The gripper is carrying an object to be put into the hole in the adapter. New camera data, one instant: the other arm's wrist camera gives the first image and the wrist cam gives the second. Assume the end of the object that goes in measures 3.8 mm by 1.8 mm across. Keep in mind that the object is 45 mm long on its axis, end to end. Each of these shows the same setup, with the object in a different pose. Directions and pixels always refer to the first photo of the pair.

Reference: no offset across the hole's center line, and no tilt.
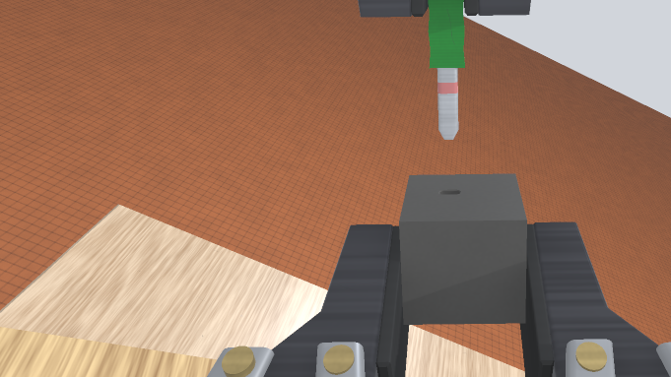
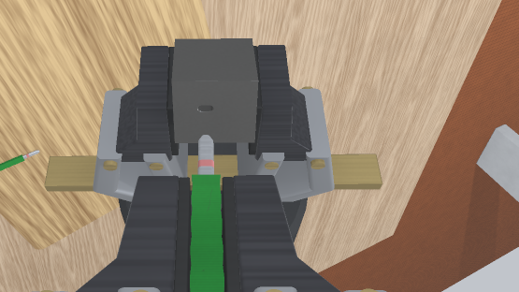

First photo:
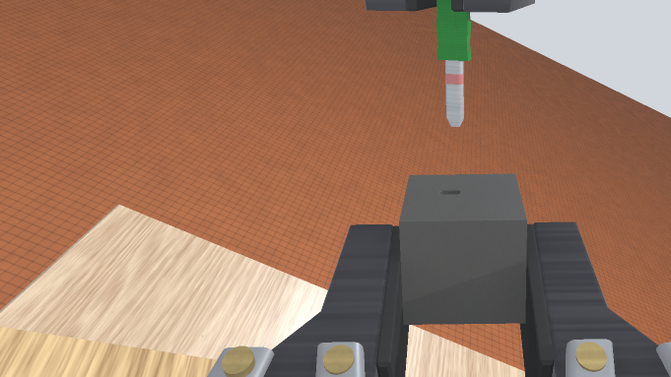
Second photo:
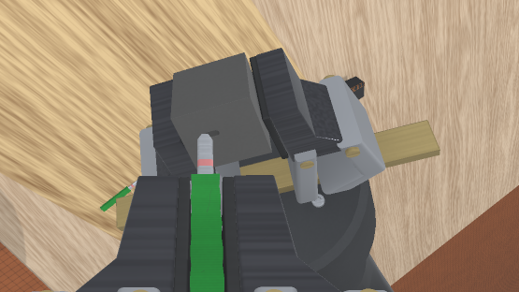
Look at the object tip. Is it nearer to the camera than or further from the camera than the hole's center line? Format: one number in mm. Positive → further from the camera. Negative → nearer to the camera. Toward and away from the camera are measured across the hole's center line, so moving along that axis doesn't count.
10
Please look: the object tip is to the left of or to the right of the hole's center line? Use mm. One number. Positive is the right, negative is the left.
1
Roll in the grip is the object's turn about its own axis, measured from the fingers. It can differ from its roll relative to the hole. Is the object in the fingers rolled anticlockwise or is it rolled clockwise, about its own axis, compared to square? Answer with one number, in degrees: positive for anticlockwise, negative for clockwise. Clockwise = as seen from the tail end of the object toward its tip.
0.0
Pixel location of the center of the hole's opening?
(449, 192)
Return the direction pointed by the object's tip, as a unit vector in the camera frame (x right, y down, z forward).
[0.01, 0.97, 0.25]

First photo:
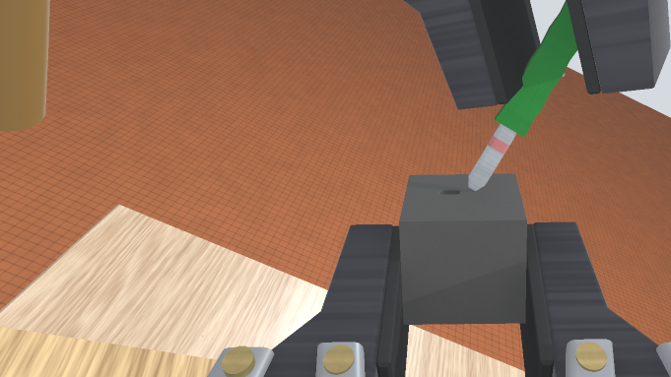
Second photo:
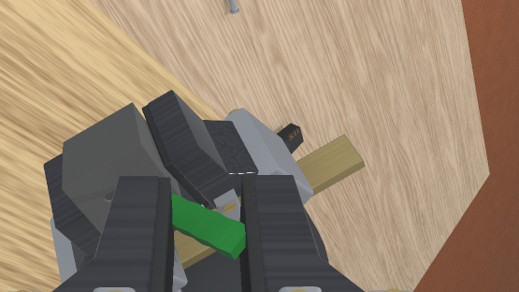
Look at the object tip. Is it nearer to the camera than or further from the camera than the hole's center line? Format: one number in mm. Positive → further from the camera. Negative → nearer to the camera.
0
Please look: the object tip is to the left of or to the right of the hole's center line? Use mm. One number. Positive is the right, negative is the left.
4
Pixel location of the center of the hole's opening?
(449, 192)
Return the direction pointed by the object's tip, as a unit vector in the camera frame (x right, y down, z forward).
[-0.50, 0.85, 0.14]

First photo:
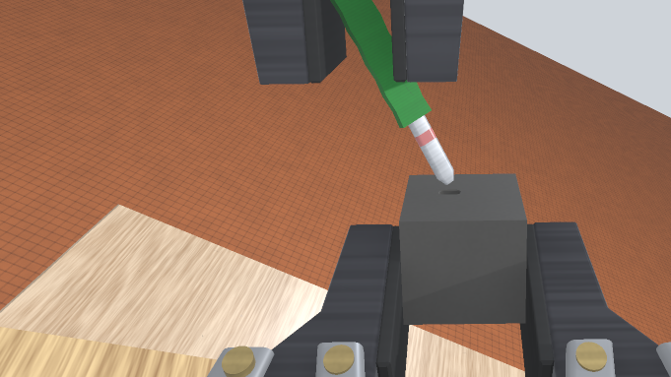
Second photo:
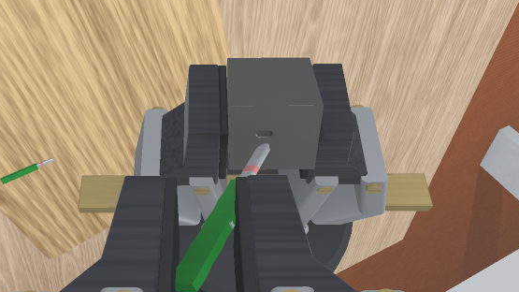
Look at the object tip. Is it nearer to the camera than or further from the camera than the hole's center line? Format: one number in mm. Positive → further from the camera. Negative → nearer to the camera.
-1
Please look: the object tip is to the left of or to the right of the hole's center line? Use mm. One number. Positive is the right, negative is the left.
0
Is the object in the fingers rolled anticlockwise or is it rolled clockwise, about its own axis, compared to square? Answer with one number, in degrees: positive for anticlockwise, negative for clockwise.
30.9
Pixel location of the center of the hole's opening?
(449, 192)
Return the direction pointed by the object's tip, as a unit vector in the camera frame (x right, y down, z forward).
[0.45, 0.87, 0.19]

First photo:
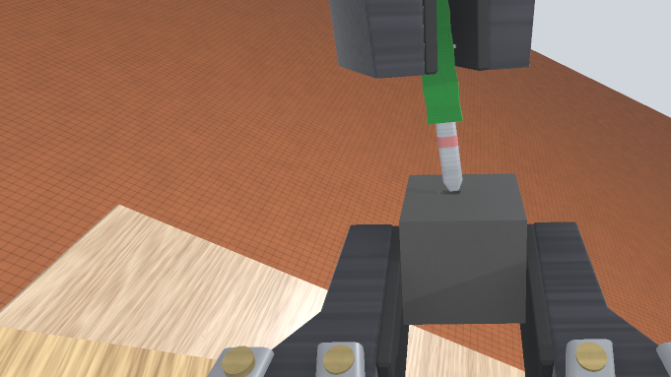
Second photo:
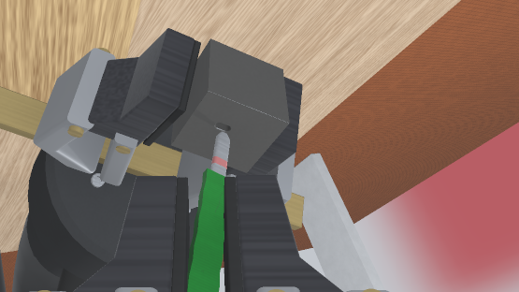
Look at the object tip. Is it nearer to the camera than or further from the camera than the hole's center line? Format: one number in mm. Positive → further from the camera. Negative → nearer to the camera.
-1
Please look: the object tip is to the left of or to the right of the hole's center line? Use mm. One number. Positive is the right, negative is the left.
1
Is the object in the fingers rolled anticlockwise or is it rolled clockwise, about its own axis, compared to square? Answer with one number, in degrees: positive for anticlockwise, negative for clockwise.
-29.0
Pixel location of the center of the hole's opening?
(449, 192)
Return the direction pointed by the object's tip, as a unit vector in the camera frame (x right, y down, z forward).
[0.12, 0.96, 0.26]
